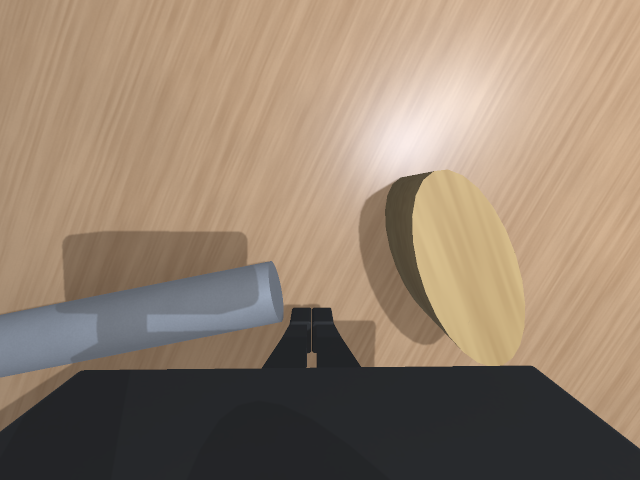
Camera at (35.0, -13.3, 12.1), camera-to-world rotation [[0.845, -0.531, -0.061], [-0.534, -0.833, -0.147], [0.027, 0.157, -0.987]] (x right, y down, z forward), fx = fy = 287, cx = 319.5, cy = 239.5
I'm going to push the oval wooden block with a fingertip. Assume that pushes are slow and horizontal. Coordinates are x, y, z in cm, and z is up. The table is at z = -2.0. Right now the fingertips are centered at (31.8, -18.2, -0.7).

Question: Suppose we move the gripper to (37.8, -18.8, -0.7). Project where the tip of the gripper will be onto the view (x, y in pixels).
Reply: (427, 264)

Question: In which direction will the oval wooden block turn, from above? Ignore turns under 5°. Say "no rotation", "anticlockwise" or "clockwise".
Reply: no rotation

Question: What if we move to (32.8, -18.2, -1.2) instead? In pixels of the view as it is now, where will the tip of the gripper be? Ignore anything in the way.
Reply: (328, 306)

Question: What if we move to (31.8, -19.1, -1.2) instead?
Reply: (320, 331)
